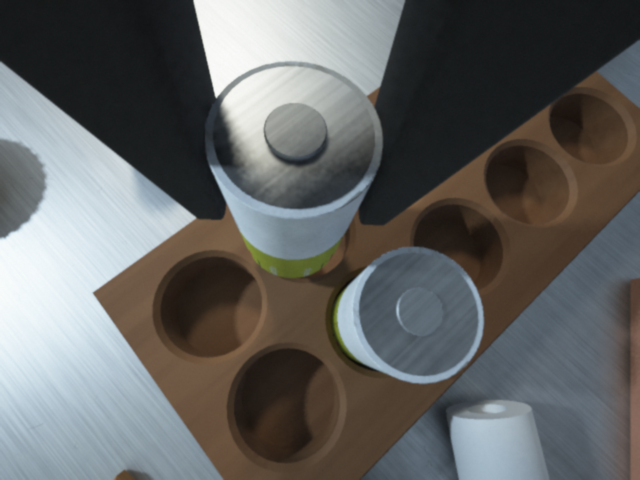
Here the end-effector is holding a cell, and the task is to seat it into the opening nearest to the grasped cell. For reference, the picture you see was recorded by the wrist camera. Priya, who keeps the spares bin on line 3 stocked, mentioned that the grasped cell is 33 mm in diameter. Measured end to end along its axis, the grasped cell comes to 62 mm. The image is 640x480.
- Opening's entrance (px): (304, 230)
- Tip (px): (292, 231)
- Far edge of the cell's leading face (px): (293, 188)
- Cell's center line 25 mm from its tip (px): (293, 205)
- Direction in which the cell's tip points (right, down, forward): [-0.08, 0.27, 0.96]
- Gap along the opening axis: 9.2 mm
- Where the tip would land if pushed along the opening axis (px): (293, 238)

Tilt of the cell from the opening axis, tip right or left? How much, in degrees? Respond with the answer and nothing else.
1° left

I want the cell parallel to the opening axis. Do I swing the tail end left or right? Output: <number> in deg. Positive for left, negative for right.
1

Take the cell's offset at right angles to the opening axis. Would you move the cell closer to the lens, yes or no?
No
